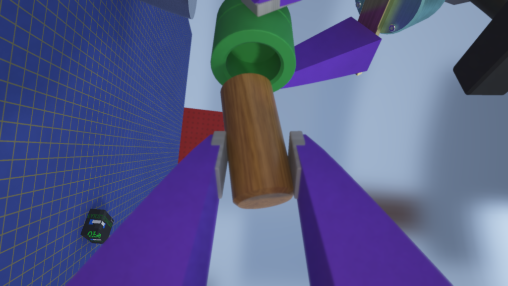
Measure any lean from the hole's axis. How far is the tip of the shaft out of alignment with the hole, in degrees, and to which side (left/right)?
9 degrees, left
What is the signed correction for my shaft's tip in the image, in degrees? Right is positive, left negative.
9°
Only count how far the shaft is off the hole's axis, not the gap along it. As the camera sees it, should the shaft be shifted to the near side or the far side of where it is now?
the near side
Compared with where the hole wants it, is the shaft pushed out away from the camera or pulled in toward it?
Pushed out
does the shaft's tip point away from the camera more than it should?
no
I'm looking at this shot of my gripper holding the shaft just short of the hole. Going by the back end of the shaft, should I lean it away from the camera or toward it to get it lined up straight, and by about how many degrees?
Toward the camera, 5°
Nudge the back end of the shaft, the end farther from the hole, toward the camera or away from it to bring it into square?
Toward the camera
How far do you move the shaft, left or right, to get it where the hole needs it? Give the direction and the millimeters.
3.8 mm right
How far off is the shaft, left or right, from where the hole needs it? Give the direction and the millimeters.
3.8 mm left
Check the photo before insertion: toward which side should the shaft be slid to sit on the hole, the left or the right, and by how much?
The right, 3.8 mm
